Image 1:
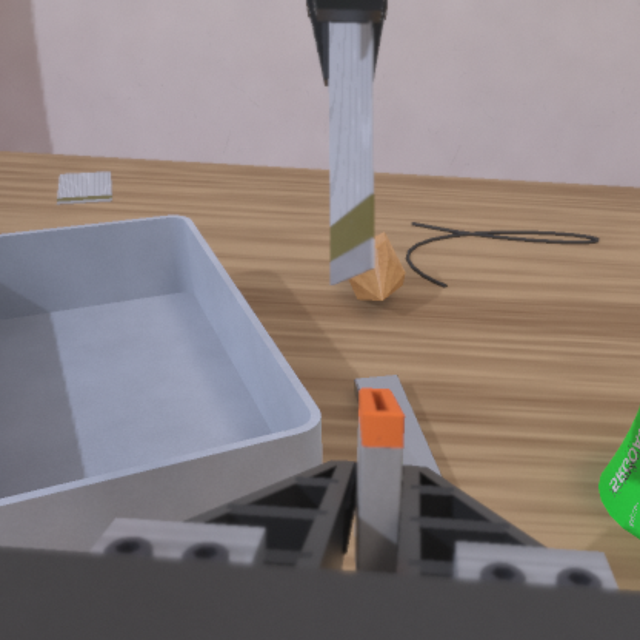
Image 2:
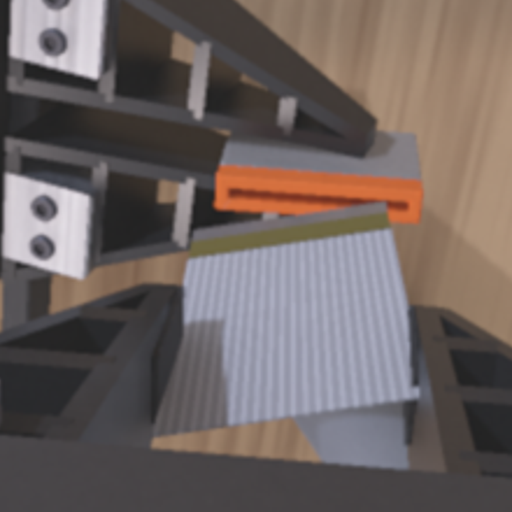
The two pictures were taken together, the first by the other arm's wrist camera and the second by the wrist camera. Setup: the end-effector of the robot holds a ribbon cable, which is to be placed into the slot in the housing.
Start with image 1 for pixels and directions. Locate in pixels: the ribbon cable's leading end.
(349, 277)
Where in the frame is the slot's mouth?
(379, 398)
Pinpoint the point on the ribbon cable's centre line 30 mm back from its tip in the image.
(348, 78)
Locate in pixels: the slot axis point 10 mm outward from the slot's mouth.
(382, 338)
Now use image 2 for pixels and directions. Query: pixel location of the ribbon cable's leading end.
(289, 217)
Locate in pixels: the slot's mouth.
(319, 200)
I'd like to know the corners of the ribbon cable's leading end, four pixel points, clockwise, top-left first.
(199, 229), (380, 202), (380, 204), (199, 232)
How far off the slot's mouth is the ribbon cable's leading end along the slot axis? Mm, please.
19.2 mm
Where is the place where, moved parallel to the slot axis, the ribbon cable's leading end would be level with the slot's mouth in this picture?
(296, 167)
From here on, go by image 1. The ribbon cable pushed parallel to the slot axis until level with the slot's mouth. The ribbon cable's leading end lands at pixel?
(345, 400)
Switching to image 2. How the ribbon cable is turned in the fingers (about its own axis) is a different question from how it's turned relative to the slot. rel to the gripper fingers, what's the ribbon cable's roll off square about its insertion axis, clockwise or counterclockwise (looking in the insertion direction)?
counterclockwise
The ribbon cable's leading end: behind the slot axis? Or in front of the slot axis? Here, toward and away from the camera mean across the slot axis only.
In front
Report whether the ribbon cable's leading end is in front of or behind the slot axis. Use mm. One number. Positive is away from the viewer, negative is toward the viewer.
-5.5
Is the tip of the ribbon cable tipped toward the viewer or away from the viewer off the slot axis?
Away
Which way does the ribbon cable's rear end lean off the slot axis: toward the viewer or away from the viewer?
Toward
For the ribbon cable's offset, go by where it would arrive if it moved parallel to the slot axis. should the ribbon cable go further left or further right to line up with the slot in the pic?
further right
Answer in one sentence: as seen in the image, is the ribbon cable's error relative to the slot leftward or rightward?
Its error is leftward.
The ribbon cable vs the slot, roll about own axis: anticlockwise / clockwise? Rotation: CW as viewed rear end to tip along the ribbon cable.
Anticlockwise
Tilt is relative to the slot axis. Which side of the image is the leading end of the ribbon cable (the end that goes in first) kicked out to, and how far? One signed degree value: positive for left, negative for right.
3°
